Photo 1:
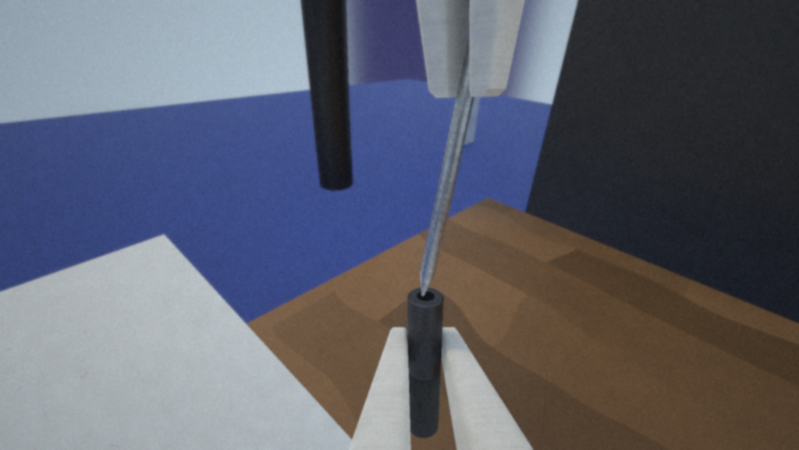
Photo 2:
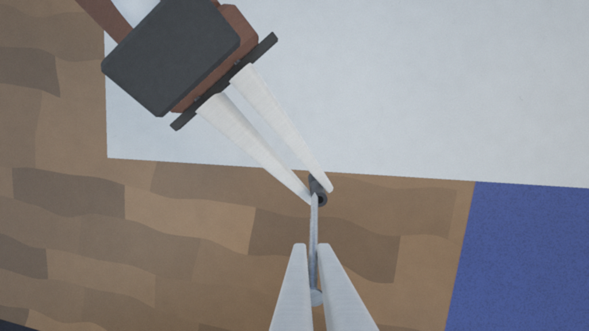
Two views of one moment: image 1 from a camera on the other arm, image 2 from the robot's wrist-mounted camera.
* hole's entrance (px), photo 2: (319, 199)
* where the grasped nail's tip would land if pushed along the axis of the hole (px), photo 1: (422, 310)
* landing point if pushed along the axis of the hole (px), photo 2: (314, 190)
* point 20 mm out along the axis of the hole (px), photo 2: (322, 211)
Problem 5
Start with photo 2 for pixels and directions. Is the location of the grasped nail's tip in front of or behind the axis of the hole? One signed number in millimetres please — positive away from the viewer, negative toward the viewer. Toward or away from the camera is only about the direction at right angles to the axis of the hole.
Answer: -7.8
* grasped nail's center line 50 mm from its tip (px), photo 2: (313, 245)
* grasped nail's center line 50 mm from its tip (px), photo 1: (461, 116)
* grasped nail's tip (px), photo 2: (314, 192)
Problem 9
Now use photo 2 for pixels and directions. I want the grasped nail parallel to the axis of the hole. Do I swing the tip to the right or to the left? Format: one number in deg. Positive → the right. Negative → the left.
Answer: -7
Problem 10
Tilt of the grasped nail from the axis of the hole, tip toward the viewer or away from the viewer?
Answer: toward
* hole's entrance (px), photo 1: (425, 295)
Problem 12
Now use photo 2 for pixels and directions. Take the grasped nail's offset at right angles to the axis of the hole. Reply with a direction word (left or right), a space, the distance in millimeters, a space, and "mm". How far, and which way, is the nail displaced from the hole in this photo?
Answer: left 2.2 mm
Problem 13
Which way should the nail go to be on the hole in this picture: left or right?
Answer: right
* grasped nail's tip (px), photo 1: (422, 295)
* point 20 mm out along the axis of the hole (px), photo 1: (426, 236)
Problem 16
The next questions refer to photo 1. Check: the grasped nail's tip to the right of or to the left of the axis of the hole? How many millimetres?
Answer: left, 0.9 mm
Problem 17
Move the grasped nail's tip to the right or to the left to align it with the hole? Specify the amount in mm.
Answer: right, 0.9 mm
